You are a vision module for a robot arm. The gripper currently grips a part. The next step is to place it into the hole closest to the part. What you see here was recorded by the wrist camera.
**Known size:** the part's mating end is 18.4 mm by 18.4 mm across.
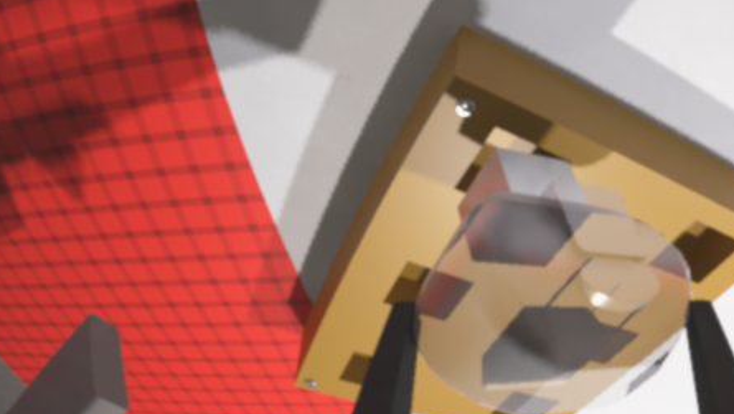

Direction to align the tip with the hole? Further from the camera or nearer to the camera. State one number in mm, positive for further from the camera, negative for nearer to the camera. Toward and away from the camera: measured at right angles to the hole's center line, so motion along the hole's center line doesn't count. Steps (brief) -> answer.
Tip at (511, 182), hole at (511, 175)
Gap along the axis ≈ 10.2 mm
Pushed straight in, it lands at (510, 152)
Its miss has a component of 22.4 px nearer to the camera
Scale that way ≈ 3.35 px/mm
Offset = 22.4 / 3.35 = 6.7 mm
Answer: 6.7
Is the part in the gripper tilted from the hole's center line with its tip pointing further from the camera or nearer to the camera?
nearer
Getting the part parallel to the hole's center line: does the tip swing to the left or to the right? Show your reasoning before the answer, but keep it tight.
Tip at (511, 182)
30 mm back along its center line: (554, 299)
If it were straight, that would be at (518, 292)
The difference has a component of 36.4 px to the right
At about 5.41 px/mm, that's 36.4 / 5.41 = 6.7 mm
Its rear end leans asin(6.7 / 30) = 13° that way, so its tip points to the left
Answer: right
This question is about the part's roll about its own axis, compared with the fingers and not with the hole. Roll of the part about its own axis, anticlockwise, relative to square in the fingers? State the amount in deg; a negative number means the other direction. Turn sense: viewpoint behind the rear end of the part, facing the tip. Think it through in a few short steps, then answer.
Across its tip, its midline runs from (476, 176) to (544, 188)
Square in the fingers, that would run from (472, 192) to (550, 173)
So it's rolled about 32° clockwise
Answer: -32
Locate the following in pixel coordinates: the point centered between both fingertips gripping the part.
(552, 311)
